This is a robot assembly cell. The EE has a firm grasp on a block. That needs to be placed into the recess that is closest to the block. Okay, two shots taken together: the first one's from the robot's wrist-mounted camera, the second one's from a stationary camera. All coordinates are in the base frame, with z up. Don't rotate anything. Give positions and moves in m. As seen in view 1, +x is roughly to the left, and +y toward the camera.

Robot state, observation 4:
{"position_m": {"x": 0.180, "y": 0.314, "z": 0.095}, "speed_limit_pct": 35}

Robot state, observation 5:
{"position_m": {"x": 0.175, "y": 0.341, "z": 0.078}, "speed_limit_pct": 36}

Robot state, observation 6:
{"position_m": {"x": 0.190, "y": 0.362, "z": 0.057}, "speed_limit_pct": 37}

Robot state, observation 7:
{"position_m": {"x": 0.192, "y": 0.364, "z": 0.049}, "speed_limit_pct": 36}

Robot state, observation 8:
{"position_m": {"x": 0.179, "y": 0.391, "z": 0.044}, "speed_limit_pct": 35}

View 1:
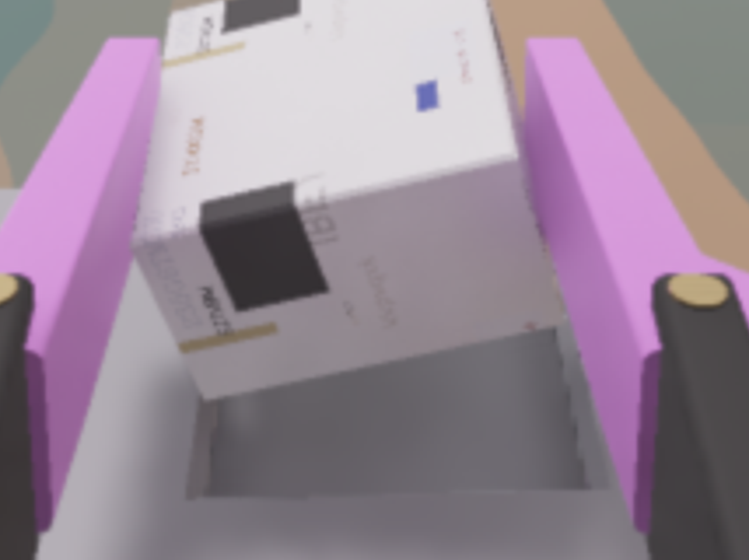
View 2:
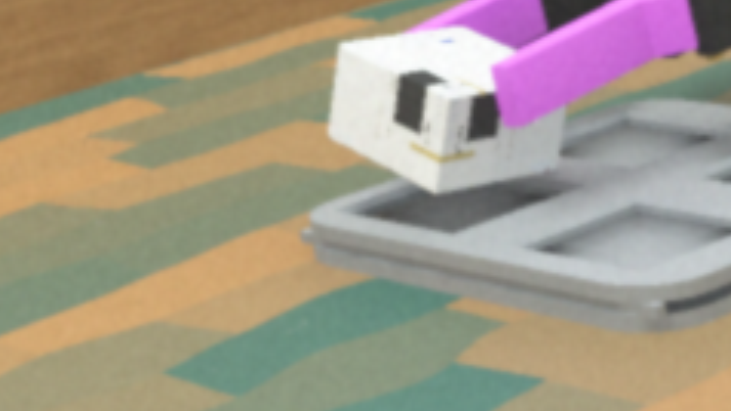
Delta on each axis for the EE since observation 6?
{"x": -0.011, "y": 0.029, "z": -0.013}
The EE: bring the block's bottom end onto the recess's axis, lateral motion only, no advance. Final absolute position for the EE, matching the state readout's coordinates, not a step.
{"x": 0.177, "y": 0.396, "z": 0.044}
